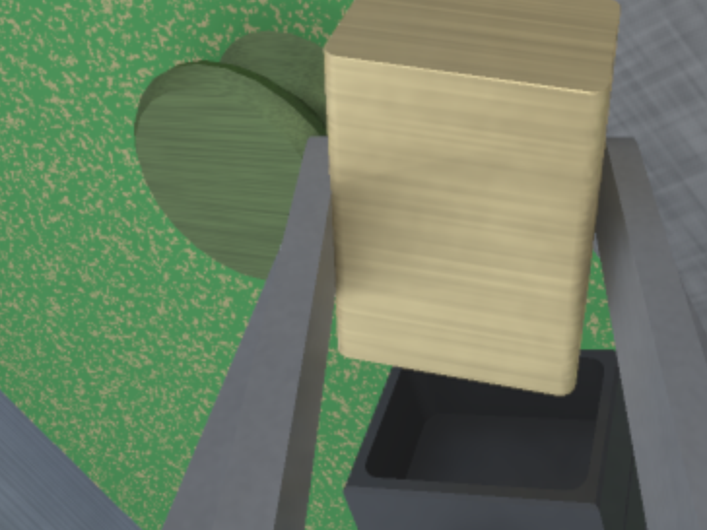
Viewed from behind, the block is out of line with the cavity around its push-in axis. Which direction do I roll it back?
Clockwise
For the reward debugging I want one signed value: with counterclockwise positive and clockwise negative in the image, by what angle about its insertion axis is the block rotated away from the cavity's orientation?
3°
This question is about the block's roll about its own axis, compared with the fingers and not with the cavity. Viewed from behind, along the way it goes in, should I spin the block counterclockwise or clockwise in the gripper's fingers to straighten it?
counterclockwise
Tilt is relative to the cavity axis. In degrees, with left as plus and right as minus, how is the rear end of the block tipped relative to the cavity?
-13°
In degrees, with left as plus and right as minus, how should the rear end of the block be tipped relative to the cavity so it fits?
+13°
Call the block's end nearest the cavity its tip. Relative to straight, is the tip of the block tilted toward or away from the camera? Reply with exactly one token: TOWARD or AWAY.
AWAY
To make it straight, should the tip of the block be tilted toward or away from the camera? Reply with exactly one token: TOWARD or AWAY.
TOWARD
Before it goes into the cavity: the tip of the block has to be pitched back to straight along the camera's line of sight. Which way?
Toward the lens
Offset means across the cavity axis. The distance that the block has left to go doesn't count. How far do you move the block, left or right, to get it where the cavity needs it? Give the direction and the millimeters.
1 mm left
